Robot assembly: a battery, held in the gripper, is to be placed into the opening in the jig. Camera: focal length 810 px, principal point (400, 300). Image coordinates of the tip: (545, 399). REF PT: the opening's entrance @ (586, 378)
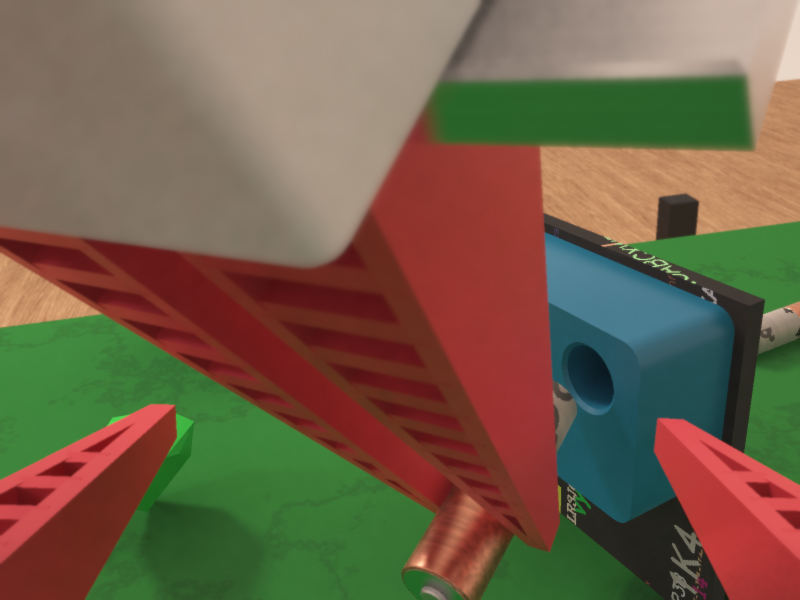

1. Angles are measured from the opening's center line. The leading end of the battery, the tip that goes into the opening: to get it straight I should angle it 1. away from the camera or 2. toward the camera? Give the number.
2

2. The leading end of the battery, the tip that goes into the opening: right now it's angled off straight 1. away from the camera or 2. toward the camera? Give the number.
1

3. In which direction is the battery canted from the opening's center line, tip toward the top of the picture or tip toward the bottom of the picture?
Up

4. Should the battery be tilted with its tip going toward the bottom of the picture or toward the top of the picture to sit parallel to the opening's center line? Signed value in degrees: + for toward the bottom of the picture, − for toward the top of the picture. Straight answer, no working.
29

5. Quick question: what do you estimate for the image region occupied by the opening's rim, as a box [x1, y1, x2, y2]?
[564, 346, 610, 410]

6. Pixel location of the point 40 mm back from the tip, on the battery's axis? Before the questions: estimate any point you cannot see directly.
(461, 548)

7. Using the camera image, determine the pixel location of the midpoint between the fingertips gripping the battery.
(500, 520)

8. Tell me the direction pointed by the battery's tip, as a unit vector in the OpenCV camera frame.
[0.50, -0.60, 0.62]

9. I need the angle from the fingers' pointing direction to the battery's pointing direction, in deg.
73 degrees

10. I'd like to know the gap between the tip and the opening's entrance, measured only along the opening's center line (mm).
11.8 mm

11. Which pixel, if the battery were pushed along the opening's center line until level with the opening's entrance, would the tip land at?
(587, 382)

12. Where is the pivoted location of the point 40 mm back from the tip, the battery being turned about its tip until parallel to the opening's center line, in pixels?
(381, 466)
